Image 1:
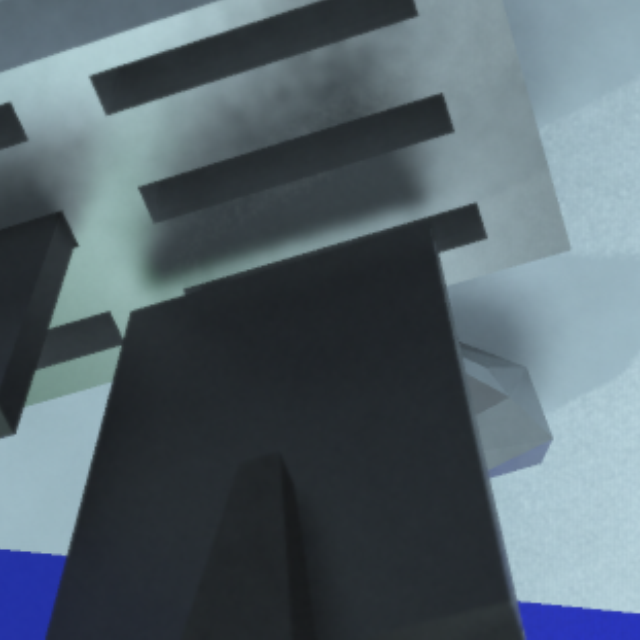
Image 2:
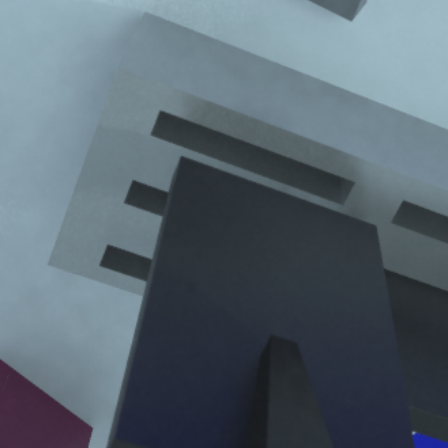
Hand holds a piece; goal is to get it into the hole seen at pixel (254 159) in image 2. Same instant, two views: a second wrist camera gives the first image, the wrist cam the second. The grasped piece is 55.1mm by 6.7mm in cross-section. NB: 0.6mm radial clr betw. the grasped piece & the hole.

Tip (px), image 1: [283, 282]
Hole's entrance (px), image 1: [333, 264]
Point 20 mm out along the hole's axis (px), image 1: [338, 324]
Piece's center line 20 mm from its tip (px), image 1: [281, 342]
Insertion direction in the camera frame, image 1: [0.00, -0.42, 0.91]
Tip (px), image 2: [275, 200]
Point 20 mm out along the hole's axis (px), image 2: [253, 195]
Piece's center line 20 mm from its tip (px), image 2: [274, 245]
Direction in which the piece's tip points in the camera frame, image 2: [0.02, -0.47, 0.88]
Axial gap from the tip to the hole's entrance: 9 mm
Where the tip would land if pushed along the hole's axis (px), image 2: [275, 183]
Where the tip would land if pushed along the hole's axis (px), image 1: [283, 255]
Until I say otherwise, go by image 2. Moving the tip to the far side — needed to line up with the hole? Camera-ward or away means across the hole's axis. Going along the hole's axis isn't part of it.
No
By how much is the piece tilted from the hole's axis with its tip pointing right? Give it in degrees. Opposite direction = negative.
1.3
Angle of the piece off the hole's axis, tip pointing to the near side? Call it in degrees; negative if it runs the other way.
2.8
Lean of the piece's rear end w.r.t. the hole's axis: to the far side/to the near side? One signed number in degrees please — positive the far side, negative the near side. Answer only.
2.8
